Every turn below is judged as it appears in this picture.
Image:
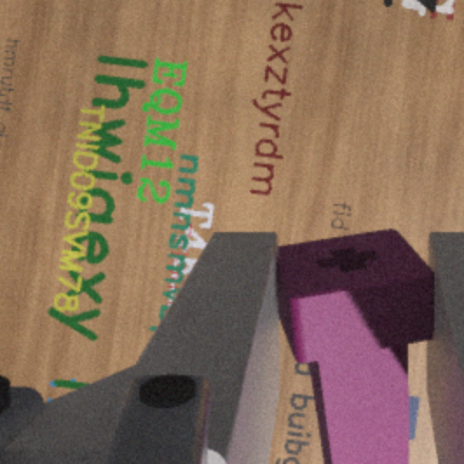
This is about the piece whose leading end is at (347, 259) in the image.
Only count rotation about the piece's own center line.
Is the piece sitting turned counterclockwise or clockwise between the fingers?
Counterclockwise
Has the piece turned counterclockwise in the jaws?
Yes
